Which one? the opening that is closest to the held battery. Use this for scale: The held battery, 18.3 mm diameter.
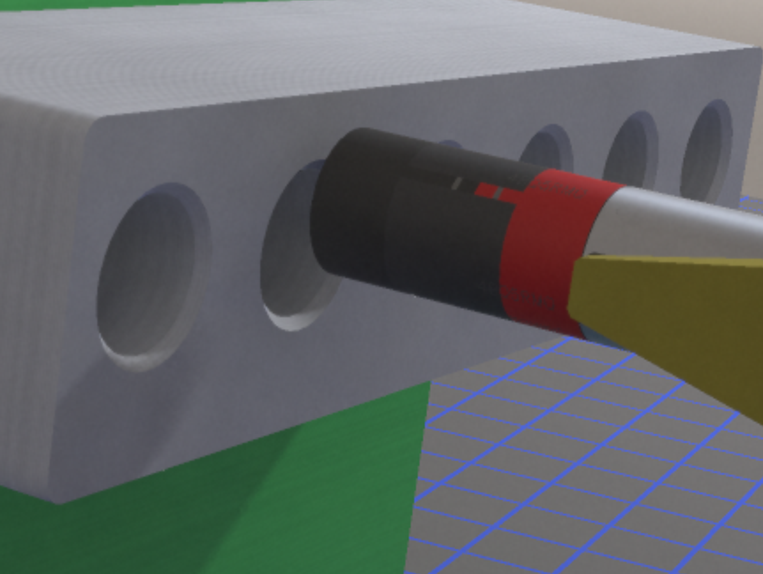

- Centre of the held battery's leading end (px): [348, 200]
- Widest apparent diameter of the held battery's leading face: 150 px
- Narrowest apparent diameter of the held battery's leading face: 73 px
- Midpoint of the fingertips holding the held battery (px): [621, 270]
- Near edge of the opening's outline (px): [270, 236]
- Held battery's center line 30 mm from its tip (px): [569, 254]
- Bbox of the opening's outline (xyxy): [266, 170, 349, 319]
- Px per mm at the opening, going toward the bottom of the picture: 8.2
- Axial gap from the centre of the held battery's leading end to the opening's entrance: 4.6 mm
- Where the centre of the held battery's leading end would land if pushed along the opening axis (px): [316, 192]
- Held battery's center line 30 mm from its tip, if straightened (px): [569, 254]
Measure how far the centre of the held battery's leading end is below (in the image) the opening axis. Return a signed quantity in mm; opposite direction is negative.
-6.4
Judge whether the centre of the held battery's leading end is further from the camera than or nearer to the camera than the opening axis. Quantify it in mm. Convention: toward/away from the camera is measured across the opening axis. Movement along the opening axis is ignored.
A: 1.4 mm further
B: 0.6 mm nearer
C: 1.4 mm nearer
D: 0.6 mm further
C
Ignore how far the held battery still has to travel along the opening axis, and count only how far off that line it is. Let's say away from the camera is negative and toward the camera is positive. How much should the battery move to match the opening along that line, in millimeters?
-1.4 mm
